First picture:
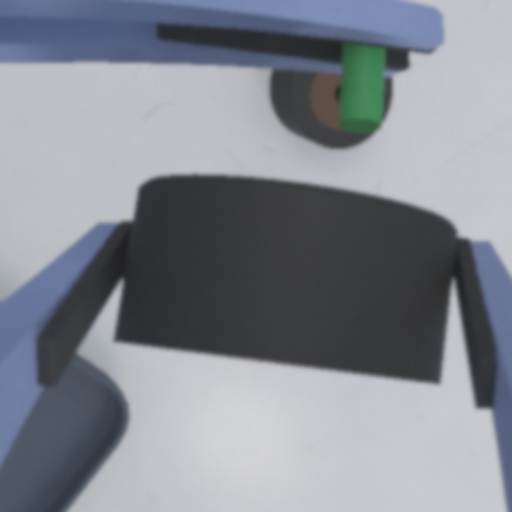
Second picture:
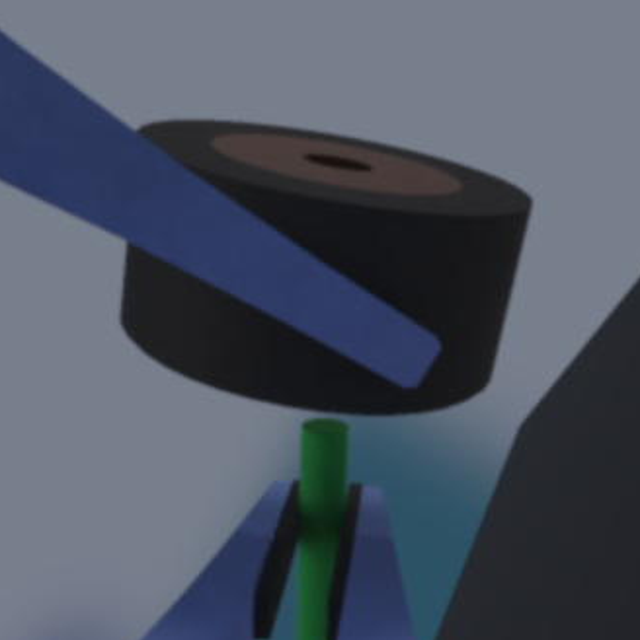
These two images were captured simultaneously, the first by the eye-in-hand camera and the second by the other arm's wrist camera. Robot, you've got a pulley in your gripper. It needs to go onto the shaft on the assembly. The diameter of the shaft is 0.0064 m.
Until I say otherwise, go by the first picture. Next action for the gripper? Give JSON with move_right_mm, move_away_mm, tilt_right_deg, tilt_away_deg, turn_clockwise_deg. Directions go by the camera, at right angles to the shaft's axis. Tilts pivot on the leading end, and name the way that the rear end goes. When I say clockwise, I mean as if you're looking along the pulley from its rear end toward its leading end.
{"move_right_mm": 8.1, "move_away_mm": 5.3, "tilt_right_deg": 4, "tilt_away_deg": -6, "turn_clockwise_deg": 0}
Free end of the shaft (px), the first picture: (360, 125)
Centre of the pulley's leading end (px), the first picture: (299, 207)
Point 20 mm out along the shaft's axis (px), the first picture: (353, 257)
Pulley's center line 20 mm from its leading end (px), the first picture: (279, 350)
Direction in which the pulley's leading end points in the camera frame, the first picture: [0.13, -0.98, 0.17]
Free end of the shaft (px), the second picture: (325, 426)
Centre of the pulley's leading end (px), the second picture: (308, 342)
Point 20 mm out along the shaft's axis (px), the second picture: (329, 280)
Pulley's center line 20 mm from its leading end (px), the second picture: (335, 178)
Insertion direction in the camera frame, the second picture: [-0.04, 0.93, 0.37]
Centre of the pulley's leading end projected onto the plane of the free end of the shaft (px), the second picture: (306, 452)
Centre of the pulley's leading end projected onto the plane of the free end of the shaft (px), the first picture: (305, 110)

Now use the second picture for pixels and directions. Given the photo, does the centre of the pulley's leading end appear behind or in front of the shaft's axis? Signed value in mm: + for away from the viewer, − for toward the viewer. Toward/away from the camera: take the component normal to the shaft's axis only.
-9

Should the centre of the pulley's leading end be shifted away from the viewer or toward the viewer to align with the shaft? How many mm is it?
Away, 9 mm
